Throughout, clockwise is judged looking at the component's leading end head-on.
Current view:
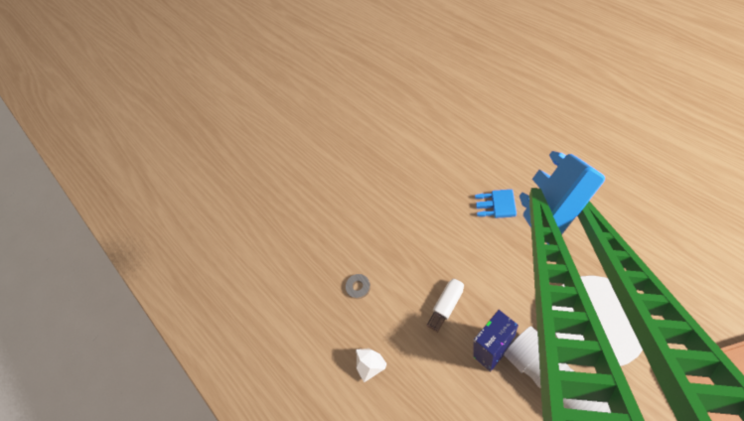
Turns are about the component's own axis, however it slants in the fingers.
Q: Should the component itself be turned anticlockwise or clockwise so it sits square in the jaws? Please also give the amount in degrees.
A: Clockwise, 26 degrees
